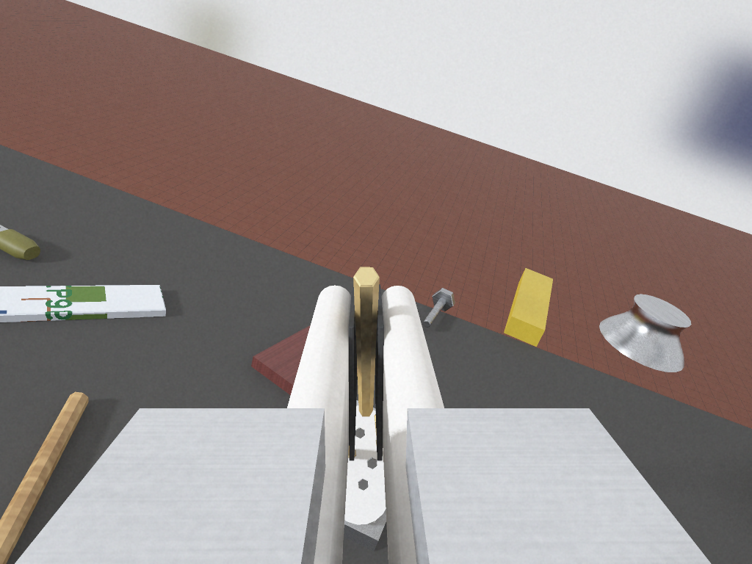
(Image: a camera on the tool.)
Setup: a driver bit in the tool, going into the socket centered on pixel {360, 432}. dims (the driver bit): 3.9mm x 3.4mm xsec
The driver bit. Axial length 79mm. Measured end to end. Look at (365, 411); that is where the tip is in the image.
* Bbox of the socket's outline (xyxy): [355, 427, 364, 438]
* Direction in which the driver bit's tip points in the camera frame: [-0.02, 0.46, 0.89]
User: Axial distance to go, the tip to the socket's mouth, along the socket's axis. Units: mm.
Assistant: Hard to tell from nearly end-on: probably 67 to 91 mm. A look from the side would help.
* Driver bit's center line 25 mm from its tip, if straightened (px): (363, 395)
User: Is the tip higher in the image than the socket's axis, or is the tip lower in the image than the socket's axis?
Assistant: Lower
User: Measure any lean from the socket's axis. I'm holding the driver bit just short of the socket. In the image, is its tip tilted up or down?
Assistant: Down
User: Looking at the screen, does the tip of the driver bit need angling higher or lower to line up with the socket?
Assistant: Higher
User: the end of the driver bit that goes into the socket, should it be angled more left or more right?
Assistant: right
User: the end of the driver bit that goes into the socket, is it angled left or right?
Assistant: left
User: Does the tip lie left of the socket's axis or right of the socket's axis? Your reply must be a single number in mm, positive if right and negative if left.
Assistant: 4.2
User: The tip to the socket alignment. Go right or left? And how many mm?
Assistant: 4.2 mm left
